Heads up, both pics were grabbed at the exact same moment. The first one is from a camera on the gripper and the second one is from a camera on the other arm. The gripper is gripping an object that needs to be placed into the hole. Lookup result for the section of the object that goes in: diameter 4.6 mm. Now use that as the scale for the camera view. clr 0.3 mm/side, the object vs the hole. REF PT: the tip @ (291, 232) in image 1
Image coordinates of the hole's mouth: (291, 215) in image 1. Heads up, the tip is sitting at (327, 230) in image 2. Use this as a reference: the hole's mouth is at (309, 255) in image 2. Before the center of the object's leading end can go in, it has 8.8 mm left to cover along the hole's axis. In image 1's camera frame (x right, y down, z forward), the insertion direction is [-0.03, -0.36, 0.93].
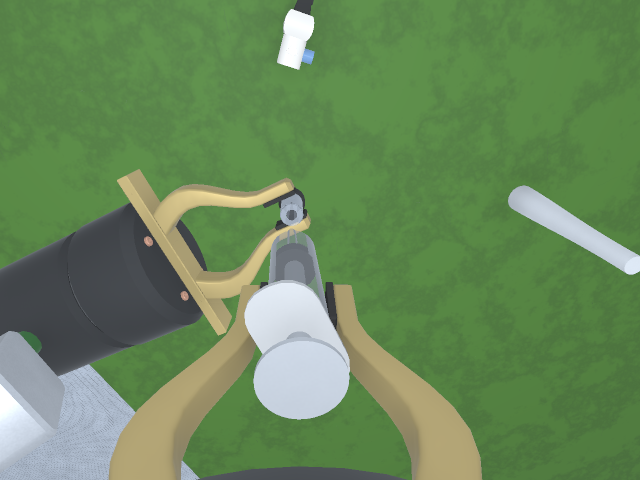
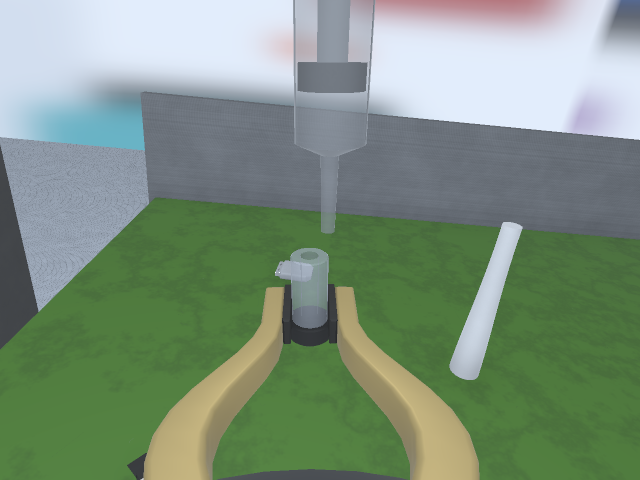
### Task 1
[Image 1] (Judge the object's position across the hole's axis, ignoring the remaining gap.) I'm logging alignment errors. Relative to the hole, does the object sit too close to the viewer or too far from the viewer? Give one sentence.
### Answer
It sits too far from the viewer.

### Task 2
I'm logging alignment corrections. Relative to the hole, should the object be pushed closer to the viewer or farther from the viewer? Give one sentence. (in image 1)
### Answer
It should be pushed closer to the viewer.
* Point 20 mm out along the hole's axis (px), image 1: (291, 228)
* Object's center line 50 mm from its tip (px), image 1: (294, 279)
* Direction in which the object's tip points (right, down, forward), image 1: [-0.05, -0.36, 0.93]
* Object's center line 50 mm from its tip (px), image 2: (333, 22)
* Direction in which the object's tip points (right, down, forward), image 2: [0.00, 0.90, 0.43]
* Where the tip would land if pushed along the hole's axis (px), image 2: (327, 259)
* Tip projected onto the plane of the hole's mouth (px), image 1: (291, 226)
